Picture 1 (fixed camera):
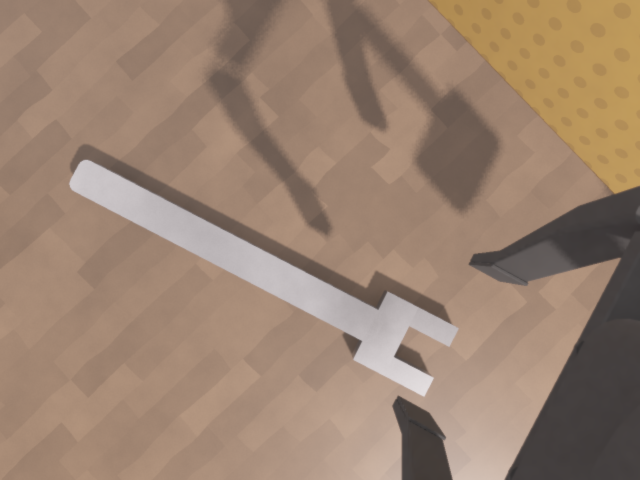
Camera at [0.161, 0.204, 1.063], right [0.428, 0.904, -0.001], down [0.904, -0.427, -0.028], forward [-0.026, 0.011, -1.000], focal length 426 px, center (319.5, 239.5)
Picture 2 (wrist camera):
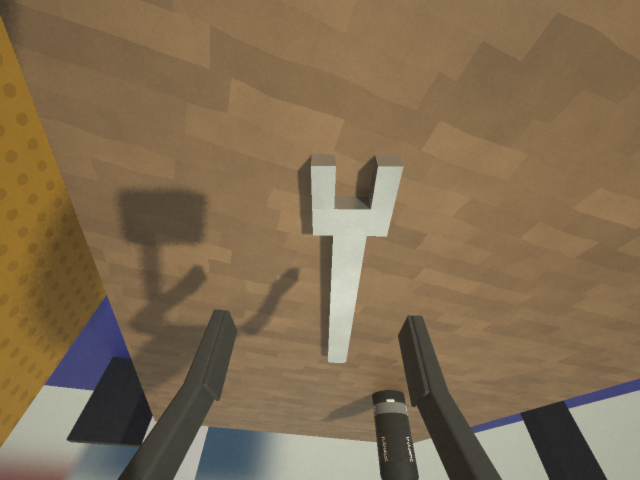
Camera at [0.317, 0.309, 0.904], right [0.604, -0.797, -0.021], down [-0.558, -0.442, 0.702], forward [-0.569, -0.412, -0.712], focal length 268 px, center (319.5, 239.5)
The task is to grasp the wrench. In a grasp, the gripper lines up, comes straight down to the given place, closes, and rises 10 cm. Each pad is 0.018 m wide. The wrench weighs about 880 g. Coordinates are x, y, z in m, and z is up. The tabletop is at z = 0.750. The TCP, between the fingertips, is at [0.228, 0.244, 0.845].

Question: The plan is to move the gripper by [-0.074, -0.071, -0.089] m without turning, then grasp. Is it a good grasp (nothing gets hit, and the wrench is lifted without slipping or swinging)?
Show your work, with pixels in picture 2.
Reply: Open fingertips: [294, 288] and [373, 290]
Their height above the table: 0.006 m
Way in: clear.
The fingers overlap it by 0.008 m from their tips.
Width at the pads: 0.024 m
Once gripped, the pads press on it head-on.
Weight: about 880 g
Center of mass: [343, 289], 0.004 m horizontally from the middle of where it's gripped
The pads can hold that.
Answer: Yes.

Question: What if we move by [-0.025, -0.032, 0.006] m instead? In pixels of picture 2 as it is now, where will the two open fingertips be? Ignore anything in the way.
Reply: [267, 367] and [408, 371]

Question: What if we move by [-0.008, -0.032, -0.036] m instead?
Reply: [292, 287] and [415, 291]

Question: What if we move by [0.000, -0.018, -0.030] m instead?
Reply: [277, 280] and [412, 284]

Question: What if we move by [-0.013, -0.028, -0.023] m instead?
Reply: [280, 307] and [409, 311]

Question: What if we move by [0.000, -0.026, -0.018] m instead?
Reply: [287, 305] and [428, 309]

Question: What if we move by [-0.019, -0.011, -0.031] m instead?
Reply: [250, 290] and [379, 294]

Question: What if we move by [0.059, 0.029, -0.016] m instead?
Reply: [238, 172] and [473, 179]

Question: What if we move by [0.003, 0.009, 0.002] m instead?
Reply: [215, 314] and [394, 319]
